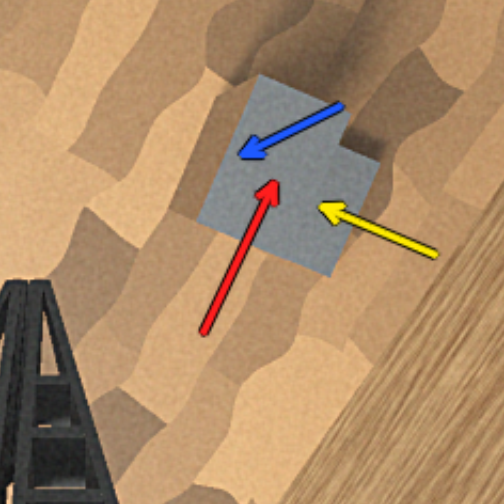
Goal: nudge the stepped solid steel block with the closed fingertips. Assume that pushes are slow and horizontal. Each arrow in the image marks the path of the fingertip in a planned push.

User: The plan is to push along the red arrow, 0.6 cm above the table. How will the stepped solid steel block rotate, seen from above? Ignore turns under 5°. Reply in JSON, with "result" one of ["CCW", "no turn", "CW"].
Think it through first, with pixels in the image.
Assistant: The push goes from (203, 332) to (273, 184).
In the image, it goes mostly up.
The center of mass is at (256, 173). Projected to the push's height, it's at (240, 172).
The push's line passes right of the center of mass.
Pushing up, right of the center of mass, turns it counterclockwise.
Answer: {"result": "CCW"}
